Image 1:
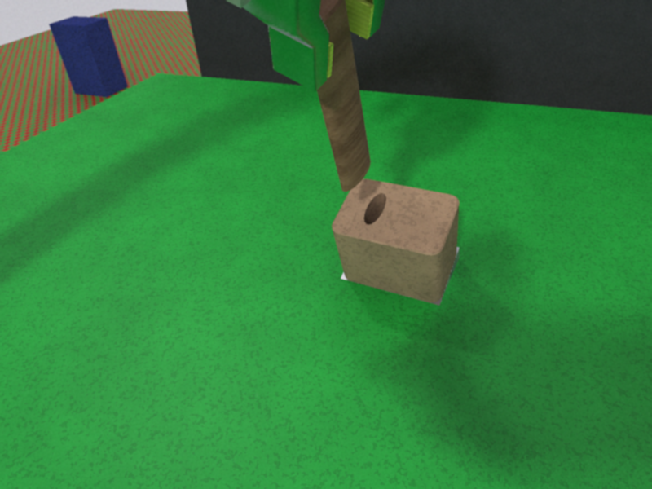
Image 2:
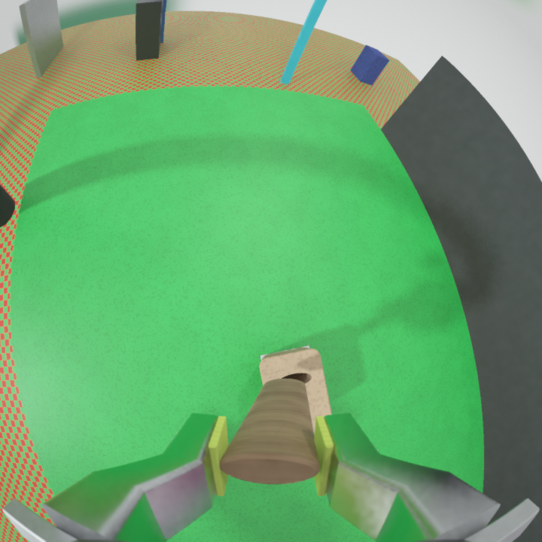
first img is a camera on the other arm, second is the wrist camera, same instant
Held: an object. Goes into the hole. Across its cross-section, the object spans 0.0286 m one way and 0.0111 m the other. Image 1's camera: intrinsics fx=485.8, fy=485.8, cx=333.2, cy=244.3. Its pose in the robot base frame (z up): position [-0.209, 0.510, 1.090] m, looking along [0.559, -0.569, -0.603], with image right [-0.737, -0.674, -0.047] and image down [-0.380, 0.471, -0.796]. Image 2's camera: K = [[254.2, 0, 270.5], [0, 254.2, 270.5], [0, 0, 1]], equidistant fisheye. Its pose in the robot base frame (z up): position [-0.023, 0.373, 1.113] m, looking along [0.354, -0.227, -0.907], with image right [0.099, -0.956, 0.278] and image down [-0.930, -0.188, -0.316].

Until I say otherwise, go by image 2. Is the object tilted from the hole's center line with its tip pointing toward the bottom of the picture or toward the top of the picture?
up

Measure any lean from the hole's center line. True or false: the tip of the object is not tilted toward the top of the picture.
False

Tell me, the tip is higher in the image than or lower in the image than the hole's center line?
higher

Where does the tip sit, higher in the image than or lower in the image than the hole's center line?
higher

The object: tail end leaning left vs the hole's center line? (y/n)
yes

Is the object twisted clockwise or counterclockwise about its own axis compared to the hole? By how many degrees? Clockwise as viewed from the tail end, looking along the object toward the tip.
11° clockwise

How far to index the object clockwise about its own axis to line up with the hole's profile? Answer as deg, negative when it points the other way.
-11
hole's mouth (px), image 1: (375,208)
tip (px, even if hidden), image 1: (356,175)
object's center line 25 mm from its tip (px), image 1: (350,147)
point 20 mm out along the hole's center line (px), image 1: (372,188)
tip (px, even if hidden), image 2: (284,385)
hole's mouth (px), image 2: (294,380)
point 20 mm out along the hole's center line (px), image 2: (297,384)
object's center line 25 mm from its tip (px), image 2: (282,395)
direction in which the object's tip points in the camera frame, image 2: [0.09, 0.22, 0.97]
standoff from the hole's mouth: 40 mm
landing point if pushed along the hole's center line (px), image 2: (282,377)
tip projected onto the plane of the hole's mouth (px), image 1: (364,217)

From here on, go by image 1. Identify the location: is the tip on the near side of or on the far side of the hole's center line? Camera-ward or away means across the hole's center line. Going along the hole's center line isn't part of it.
near side

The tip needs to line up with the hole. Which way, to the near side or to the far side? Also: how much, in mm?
7 mm to the far side
